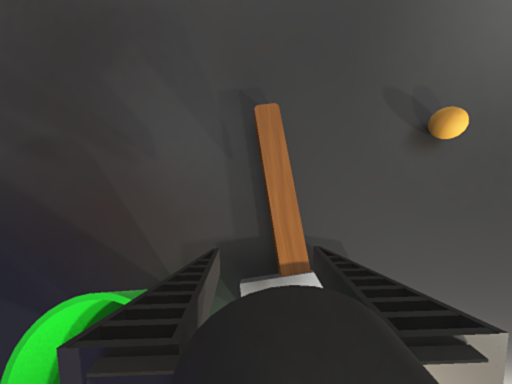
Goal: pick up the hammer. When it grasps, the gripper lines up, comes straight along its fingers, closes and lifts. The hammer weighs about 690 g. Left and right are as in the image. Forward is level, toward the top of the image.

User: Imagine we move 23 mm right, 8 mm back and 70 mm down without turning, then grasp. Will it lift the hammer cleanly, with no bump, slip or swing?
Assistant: No.

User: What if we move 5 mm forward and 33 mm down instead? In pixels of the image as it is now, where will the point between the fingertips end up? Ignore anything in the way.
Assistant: (264, 250)

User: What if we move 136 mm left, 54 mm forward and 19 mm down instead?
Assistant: (93, 187)

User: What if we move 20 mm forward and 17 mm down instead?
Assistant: (264, 231)

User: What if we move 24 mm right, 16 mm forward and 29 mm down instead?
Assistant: (293, 236)

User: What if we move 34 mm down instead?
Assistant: (264, 257)

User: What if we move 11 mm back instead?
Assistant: (266, 276)

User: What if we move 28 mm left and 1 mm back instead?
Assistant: (223, 260)

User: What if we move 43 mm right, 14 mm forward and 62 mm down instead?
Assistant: (307, 240)
